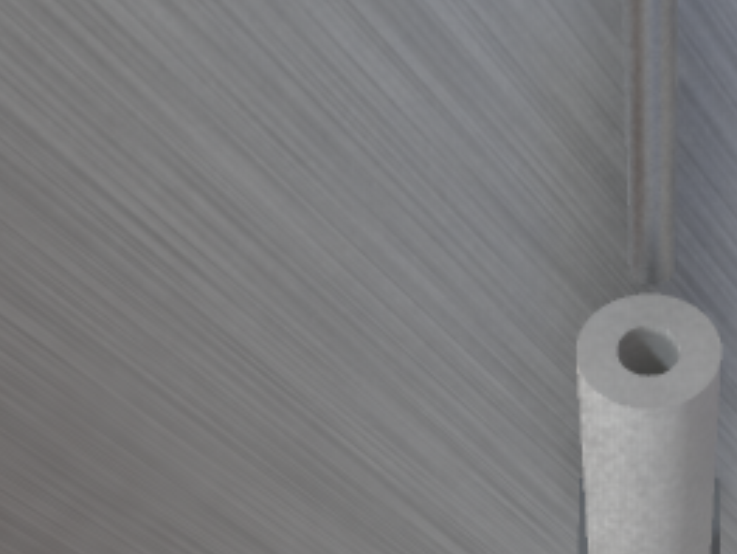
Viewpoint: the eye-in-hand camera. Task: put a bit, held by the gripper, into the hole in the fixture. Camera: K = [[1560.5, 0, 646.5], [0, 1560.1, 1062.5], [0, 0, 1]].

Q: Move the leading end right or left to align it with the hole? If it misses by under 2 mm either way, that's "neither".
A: neither

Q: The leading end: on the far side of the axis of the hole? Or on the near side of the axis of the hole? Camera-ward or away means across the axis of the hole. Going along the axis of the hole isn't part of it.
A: Far side

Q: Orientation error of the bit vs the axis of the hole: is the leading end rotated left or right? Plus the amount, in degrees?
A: 0 degrees

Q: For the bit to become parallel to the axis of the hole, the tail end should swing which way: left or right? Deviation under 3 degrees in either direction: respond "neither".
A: neither

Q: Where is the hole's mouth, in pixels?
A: (648, 350)

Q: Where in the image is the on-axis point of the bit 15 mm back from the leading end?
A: (651, 124)

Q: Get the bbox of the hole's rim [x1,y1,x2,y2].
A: [617, 325, 680, 375]

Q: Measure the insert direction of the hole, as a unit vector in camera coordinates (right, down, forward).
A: [0.00, 0.33, 0.94]

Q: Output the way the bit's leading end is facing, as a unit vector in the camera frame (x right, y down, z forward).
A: [0.01, 0.33, 0.94]

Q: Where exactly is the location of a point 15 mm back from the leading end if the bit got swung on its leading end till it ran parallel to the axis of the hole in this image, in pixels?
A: (652, 124)

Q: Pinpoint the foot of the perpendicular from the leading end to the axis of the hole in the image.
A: (648, 328)

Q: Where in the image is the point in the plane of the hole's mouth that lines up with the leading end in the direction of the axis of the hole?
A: (652, 293)
